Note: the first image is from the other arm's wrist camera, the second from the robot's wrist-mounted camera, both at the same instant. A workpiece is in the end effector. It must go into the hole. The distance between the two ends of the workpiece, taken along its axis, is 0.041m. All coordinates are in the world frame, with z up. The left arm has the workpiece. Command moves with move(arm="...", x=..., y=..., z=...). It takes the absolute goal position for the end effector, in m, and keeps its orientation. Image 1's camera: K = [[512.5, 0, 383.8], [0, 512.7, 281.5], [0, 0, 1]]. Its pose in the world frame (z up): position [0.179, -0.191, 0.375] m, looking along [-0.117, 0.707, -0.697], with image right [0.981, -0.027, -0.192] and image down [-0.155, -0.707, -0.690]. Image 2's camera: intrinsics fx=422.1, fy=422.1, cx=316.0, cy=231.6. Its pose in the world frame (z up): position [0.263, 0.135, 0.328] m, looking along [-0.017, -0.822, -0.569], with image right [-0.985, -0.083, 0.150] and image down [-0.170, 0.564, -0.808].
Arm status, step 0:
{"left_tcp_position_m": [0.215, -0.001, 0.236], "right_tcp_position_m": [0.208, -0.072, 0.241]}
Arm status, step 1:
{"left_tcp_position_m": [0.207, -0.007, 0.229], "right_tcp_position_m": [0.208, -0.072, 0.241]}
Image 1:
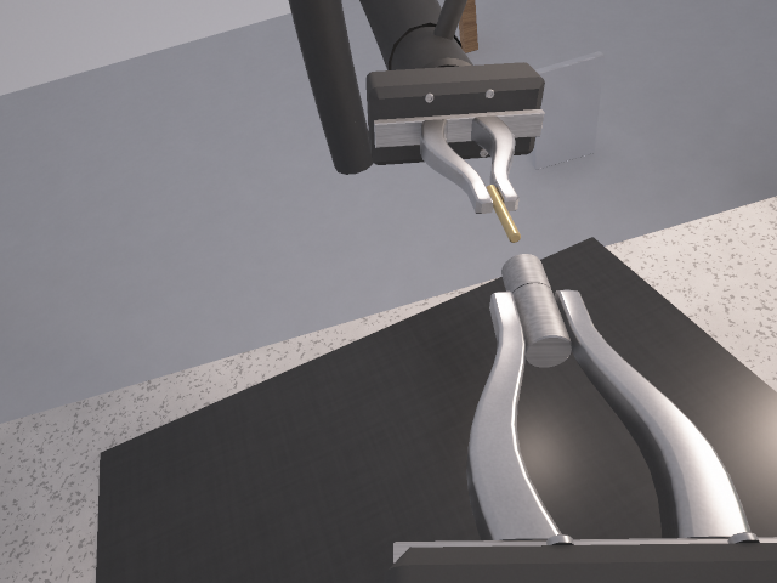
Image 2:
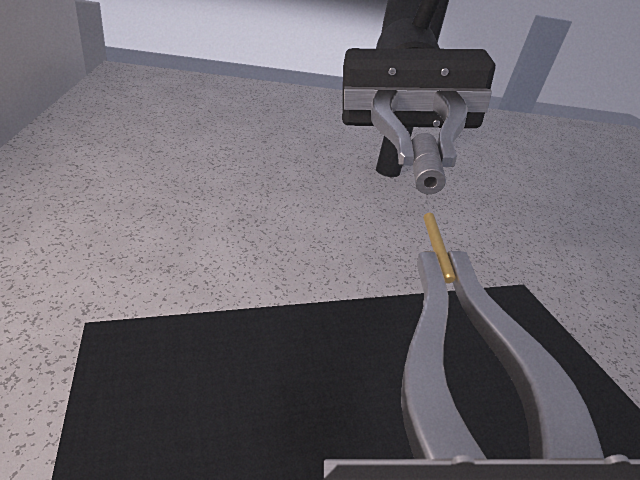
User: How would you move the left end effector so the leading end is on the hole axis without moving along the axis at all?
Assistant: move(arm="left", x=0.205, y=-0.007, z=0.233)
